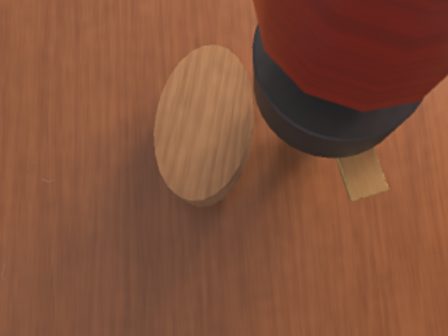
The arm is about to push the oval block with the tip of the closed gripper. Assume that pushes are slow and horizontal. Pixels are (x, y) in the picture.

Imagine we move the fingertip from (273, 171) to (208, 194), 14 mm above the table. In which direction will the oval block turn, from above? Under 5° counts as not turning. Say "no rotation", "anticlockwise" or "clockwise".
clockwise
